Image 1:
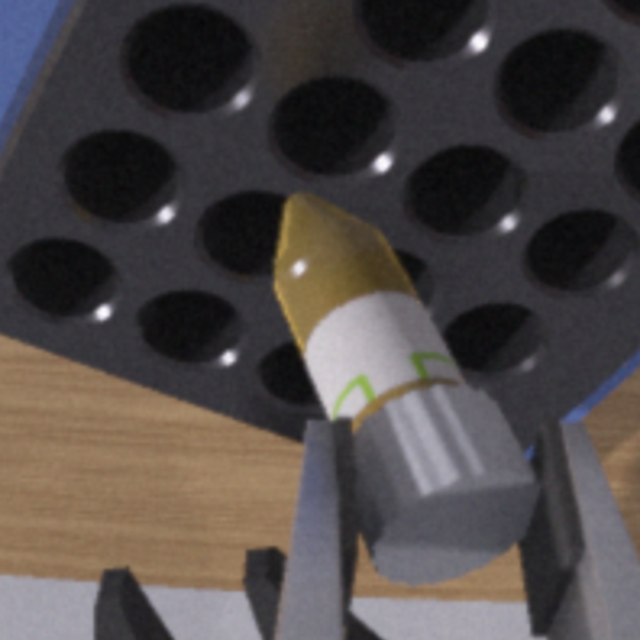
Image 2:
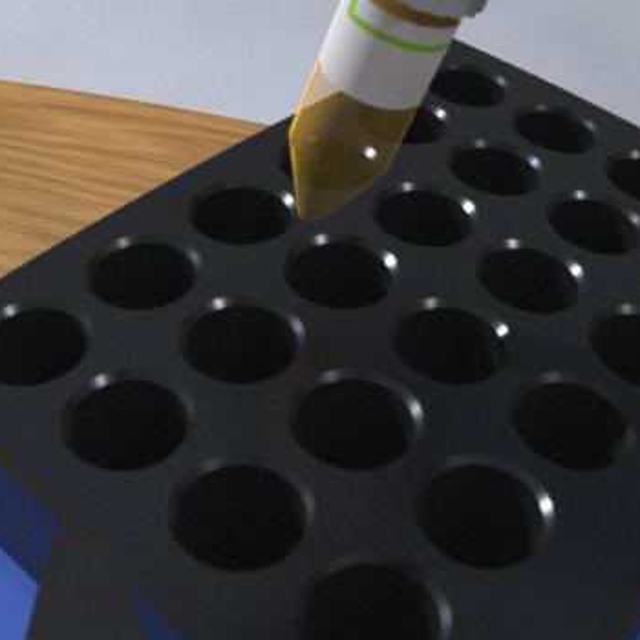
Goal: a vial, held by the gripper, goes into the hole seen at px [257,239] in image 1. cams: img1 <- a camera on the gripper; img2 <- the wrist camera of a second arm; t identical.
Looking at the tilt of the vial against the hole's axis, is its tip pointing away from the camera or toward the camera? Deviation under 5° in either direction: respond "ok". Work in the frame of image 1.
ok
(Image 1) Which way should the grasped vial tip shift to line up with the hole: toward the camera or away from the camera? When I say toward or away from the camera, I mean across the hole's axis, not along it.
Away
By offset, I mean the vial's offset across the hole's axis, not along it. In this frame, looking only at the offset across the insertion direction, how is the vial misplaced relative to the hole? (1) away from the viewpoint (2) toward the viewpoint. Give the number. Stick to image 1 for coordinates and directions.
2
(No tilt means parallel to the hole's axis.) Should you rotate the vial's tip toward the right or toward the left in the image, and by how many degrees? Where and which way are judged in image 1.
Toward the right, 16°
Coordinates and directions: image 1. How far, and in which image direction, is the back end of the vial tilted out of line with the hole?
16° to the right
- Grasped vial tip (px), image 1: x=300, y=203
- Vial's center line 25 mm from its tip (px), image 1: x=365, y=335
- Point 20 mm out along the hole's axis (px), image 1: x=255, y=336
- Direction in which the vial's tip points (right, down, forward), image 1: [-0.28, -0.71, 0.65]
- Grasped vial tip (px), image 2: x=309, y=214
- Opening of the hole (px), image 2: x=241, y=337
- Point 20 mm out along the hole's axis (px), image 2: x=241, y=229
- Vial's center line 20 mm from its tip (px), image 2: x=356, y=110
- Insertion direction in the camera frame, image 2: [-0.01, 0.60, 0.80]
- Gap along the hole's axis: 11.9 mm
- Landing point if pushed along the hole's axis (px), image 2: x=306, y=275
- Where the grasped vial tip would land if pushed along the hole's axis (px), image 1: x=298, y=149
